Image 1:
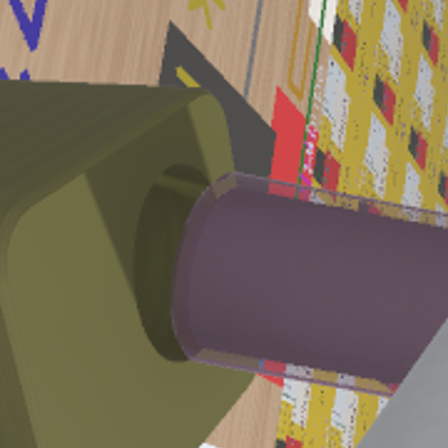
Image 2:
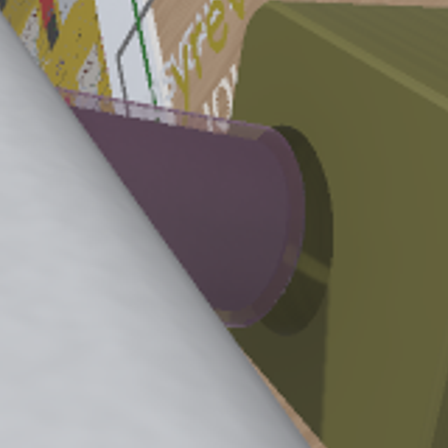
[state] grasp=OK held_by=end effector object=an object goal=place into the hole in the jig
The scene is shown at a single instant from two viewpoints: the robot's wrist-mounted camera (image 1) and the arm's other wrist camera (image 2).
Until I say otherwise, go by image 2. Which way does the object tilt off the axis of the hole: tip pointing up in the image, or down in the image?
down

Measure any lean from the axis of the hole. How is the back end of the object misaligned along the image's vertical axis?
Tilted up

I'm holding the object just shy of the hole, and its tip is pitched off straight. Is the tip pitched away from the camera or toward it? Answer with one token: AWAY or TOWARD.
AWAY

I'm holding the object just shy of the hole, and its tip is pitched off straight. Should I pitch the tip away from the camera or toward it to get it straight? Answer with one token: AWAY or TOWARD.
TOWARD
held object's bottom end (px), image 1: (210, 265)
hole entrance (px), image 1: (183, 263)
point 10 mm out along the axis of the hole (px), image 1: (266, 266)
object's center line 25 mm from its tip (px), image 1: (416, 304)
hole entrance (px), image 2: (280, 229)
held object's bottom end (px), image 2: (253, 227)
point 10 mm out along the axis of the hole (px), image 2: (194, 226)
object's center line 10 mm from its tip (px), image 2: (170, 212)
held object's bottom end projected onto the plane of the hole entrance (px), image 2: (281, 228)
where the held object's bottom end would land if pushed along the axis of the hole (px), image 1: (183, 264)
